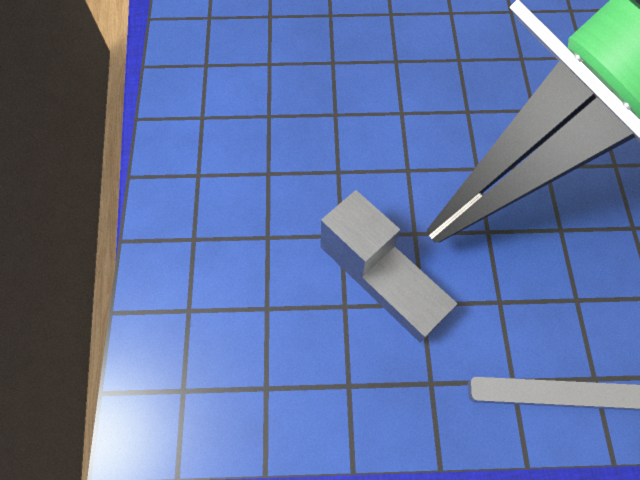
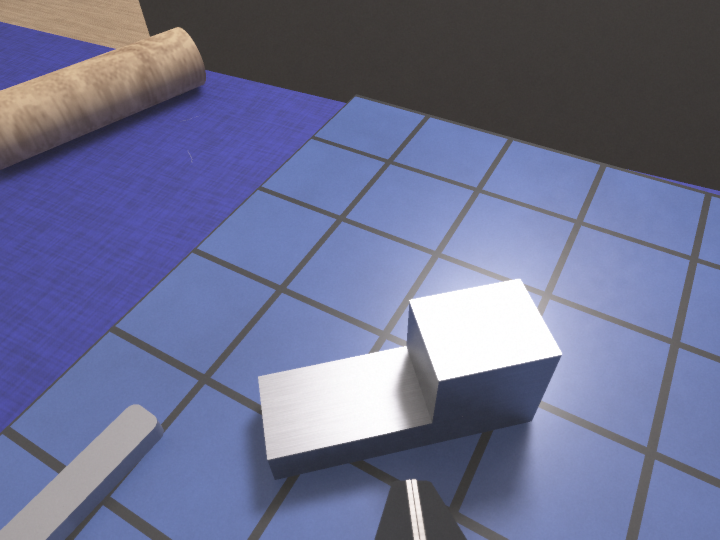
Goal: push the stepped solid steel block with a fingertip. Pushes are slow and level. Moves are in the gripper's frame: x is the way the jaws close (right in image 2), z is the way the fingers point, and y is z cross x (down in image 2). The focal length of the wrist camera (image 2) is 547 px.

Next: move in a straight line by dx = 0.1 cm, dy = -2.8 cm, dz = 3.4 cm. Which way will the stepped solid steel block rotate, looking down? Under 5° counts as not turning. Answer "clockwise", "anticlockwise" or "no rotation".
no rotation
